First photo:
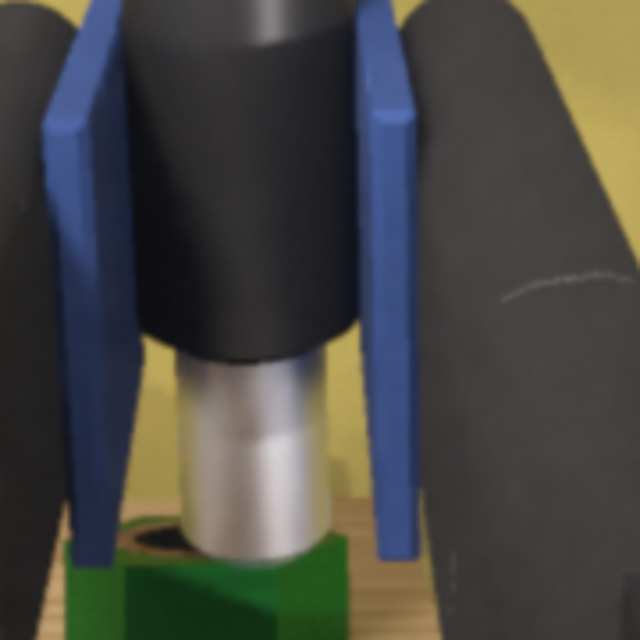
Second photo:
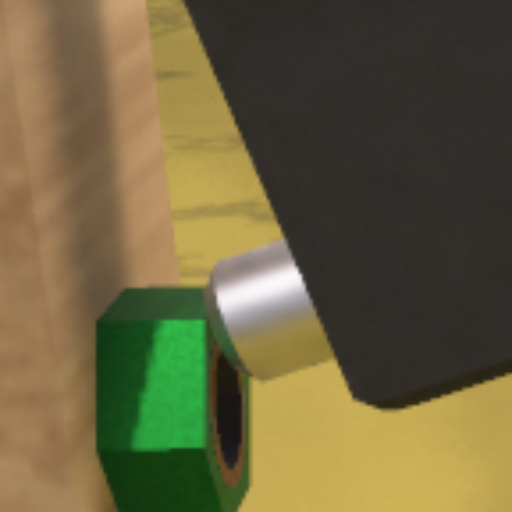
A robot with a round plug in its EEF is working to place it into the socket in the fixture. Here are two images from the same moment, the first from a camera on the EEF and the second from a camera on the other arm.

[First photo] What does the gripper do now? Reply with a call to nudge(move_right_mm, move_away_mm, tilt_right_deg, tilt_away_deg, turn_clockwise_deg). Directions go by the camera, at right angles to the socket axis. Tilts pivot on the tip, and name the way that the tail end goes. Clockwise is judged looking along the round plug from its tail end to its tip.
nudge(-3.0, 6.6, 1, 17, 0)
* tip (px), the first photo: (256,542)
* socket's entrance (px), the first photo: (205,537)
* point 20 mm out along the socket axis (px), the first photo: (201,204)
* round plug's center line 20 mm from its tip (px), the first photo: (245,210)
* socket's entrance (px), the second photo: (228,406)
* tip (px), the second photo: (224,327)
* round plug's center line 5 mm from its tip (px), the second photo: (294,304)
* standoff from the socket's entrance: 0.1 cm
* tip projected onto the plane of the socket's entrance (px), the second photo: (208,328)
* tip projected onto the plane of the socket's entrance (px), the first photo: (257,560)
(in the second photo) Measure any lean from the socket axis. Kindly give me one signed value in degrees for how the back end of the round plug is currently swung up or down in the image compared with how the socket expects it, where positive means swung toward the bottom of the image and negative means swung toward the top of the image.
-17°
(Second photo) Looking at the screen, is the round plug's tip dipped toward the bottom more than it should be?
Yes
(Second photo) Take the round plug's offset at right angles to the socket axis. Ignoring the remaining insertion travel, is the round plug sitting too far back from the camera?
No.
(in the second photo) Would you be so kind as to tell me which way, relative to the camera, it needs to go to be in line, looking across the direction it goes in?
Away from the camera
